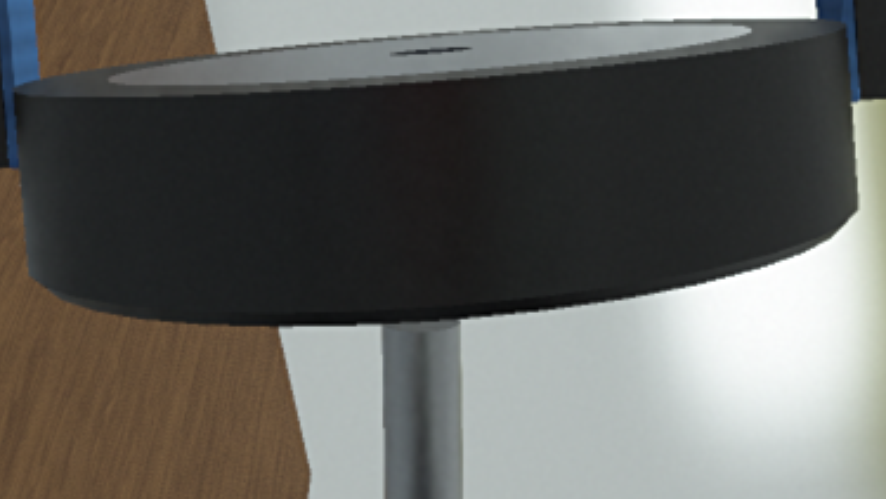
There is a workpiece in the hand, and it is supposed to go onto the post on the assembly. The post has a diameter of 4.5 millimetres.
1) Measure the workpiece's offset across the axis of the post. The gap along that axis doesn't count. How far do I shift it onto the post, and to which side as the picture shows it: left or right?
1.4 mm to the left
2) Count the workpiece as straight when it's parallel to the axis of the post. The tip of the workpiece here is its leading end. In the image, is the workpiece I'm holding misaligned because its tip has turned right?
Yes
